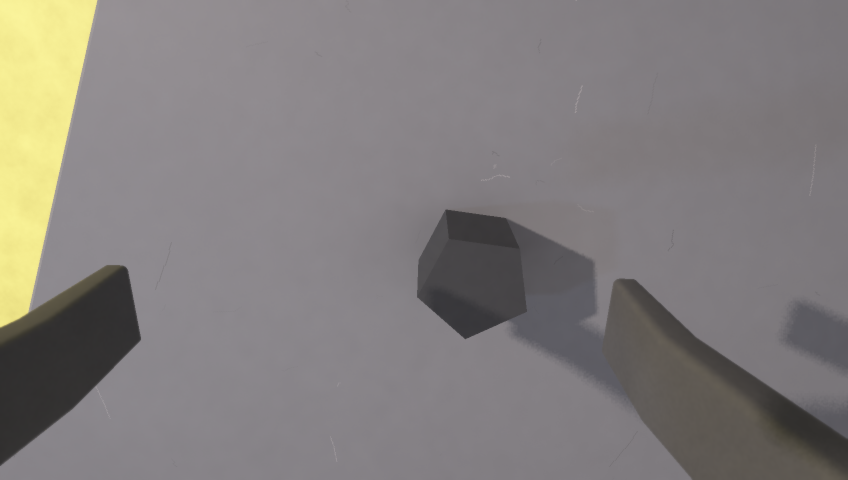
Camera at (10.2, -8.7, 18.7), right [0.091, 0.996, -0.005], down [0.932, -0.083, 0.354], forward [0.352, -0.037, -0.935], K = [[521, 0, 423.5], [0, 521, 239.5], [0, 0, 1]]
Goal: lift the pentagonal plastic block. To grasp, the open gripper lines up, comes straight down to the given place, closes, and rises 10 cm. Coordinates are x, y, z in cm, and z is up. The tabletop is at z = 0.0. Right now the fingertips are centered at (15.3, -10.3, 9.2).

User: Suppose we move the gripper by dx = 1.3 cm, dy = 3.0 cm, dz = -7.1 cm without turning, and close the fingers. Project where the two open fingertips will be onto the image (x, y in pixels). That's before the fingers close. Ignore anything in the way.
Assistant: (341, 233) and (629, 241)

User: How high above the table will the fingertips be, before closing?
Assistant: 2.1 cm

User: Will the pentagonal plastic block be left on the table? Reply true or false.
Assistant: false

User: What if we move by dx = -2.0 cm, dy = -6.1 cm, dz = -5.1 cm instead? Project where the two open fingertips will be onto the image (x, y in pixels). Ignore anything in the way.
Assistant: (0, 179) and (339, 188)

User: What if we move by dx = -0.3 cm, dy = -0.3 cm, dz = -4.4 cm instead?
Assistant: (203, 225) and (549, 234)
